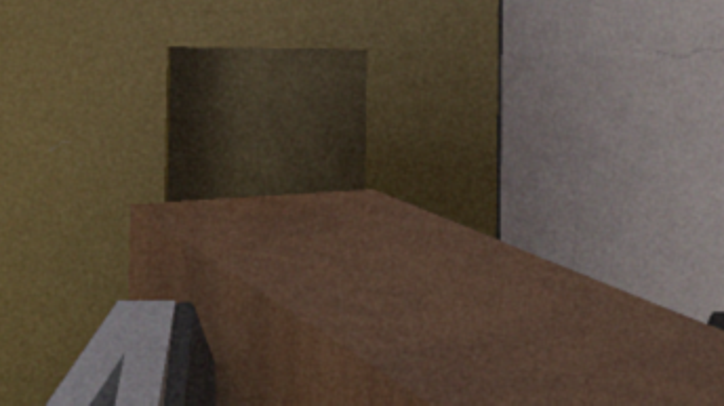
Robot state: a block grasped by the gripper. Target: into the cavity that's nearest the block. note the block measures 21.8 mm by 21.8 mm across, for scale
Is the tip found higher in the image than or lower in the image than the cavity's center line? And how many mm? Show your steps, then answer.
Tip at x=251, y=325, cavity at x=265, y=149
Gap along the axis ≈ 45.8 mm
Pushed straight in, it lands at x=302, y=219
Its miss has a component of 69.8 px toward the bottom of the picture
Scale that way ≈ 8.89 px/mm
Offset = 69.8 / 8.89 = 7.9 mm
Answer: 7.9 mm lower

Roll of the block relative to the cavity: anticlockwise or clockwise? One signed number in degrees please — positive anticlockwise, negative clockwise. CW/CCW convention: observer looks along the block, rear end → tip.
0

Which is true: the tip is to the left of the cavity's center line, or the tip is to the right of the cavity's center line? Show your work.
Tip at x=251, y=325, cavity at x=265, y=149
Gap along the axis ≈ 45.8 mm
Pushed straight in, it lands at x=302, y=219
Its miss has a component of 37.4 px to the right
Scale that way ≈ 8.78 px/mm
Offset = 37.4 / 8.78 = 4.3 mm
Answer: right

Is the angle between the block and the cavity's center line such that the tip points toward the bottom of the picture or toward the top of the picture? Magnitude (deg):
1° down

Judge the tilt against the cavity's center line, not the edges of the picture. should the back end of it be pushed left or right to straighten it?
left

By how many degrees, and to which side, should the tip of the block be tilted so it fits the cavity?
25° to the right
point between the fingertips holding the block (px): x=451, y=349
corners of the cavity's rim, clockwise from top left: x=167, y=46, x=367, y=49, x=364, y=252, x=162, y=249
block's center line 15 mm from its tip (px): x=312, y=369
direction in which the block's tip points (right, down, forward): [-0.41, 0.07, 0.91]
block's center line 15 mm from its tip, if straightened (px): x=227, y=376
